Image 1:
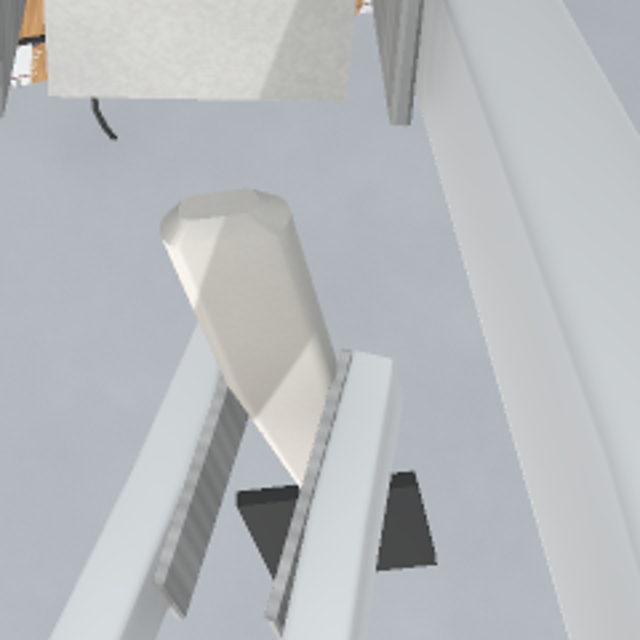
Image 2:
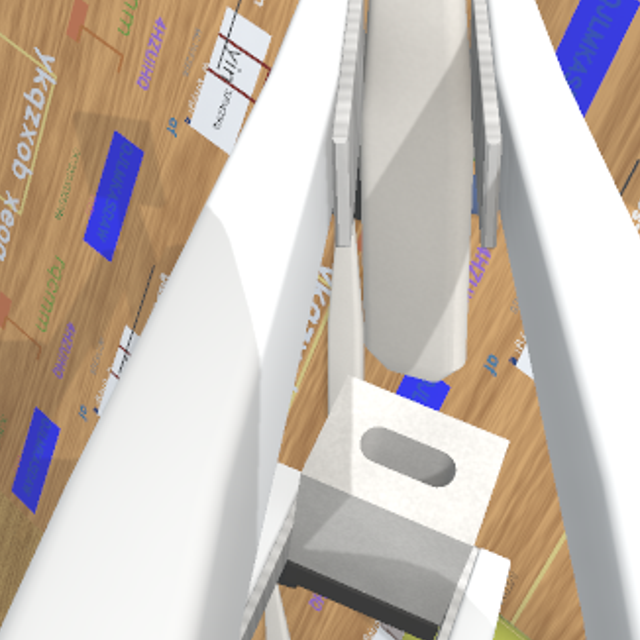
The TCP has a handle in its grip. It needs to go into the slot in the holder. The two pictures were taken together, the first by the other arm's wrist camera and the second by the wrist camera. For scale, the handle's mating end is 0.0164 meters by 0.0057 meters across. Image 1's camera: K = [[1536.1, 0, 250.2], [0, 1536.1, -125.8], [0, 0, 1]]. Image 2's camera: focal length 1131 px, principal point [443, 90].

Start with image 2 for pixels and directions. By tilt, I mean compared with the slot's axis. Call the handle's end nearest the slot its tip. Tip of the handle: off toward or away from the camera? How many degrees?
Toward, 13°
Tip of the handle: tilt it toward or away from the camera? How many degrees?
Away, 13°
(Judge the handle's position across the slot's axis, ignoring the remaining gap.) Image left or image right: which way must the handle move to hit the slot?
Image right
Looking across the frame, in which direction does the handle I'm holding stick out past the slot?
To the left.
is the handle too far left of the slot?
yes
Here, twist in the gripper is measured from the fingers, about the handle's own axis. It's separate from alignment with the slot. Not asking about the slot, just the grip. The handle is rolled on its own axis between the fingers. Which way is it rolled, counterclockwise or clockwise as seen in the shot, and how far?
Clockwise, 21°
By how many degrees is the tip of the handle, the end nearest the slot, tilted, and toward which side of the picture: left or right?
11° to the right
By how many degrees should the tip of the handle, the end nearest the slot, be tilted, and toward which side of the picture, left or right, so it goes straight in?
11° to the left
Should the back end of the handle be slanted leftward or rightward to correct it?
It should be slanted rightward.
